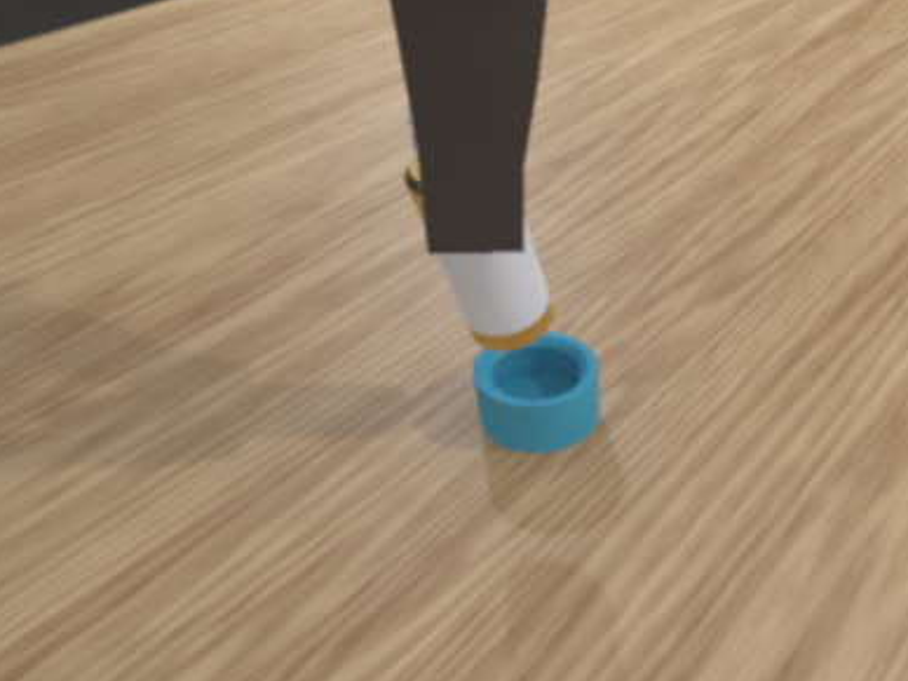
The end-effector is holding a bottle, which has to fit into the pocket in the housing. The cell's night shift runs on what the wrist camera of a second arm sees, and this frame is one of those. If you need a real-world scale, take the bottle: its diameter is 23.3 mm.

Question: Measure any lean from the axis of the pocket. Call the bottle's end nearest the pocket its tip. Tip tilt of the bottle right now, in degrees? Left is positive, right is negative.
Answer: -11.0°

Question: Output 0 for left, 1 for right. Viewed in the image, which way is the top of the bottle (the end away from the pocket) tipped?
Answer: 0

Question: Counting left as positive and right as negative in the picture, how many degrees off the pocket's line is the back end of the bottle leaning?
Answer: 11.0°

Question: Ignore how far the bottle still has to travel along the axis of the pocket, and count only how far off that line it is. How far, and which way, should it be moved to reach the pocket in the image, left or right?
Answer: 5 mm right

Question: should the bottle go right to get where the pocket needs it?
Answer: yes

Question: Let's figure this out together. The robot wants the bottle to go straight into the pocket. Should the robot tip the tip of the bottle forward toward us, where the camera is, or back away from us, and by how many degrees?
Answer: Forward toward us, 7.9 degrees.

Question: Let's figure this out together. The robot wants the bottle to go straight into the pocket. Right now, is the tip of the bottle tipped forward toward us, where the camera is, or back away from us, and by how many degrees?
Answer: Back away from us, 7.9 degrees.

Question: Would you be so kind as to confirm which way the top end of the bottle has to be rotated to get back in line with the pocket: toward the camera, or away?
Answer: Away

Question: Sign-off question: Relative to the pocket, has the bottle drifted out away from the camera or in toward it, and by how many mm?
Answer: In toward the camera, 2 mm

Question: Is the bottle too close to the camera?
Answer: Yes.

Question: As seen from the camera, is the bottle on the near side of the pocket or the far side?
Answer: near
